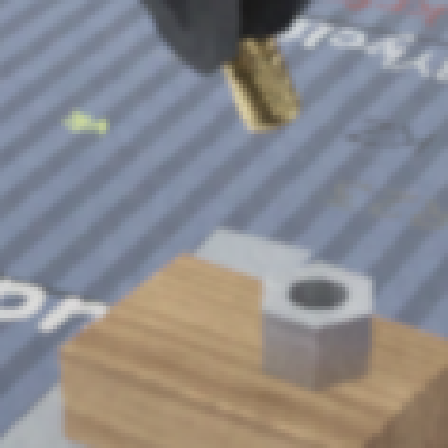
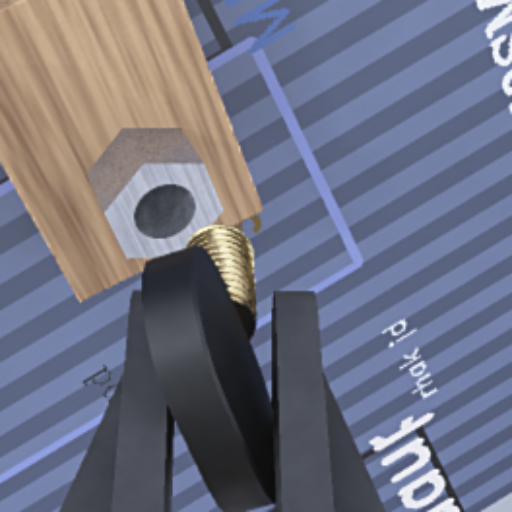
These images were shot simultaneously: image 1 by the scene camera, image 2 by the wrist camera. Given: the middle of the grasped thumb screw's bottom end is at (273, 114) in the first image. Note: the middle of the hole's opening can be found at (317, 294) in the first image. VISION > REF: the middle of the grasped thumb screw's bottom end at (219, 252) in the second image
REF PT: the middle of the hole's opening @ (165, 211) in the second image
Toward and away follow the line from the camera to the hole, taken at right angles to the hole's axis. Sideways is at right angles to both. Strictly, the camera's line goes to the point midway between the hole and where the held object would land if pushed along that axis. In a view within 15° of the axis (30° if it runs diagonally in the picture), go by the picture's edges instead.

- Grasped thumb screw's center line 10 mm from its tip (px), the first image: (250, 53)
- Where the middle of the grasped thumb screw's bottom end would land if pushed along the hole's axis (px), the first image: (271, 267)
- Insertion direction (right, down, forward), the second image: [-0.33, -0.51, 0.80]
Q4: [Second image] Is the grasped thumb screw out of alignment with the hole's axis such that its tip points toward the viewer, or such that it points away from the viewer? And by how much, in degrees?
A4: Away, 13 degrees
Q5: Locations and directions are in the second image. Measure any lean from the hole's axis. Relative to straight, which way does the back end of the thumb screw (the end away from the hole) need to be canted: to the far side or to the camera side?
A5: Far side
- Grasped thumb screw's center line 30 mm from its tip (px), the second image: (216, 428)
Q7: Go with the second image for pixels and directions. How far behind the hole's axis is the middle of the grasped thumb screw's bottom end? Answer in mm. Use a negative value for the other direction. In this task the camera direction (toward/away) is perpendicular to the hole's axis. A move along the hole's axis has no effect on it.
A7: -8.7
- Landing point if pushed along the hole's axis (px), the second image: (159, 153)
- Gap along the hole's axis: 23.2 mm
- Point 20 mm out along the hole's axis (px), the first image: (321, 161)
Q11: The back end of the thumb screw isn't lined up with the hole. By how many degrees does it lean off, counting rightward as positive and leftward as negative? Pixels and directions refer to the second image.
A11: -16°
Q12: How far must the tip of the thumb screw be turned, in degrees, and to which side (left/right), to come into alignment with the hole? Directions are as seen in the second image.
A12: 16 degrees, left
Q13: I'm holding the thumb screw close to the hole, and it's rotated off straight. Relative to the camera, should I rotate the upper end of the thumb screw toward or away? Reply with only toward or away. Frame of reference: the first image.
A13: away
